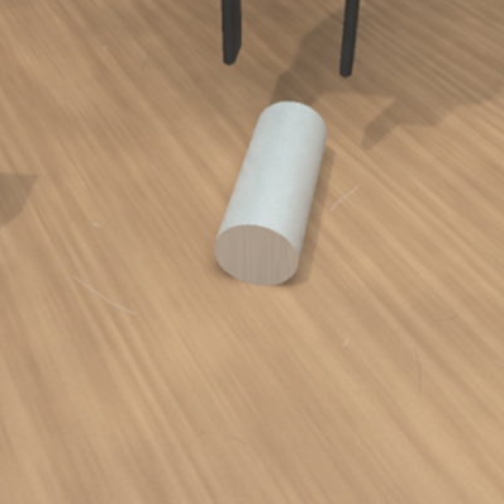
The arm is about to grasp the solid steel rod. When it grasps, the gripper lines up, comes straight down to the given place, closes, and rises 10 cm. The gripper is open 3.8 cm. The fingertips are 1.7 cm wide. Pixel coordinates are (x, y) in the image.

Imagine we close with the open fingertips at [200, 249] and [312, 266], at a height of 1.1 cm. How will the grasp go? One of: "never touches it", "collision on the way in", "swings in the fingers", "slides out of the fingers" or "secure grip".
secure grip
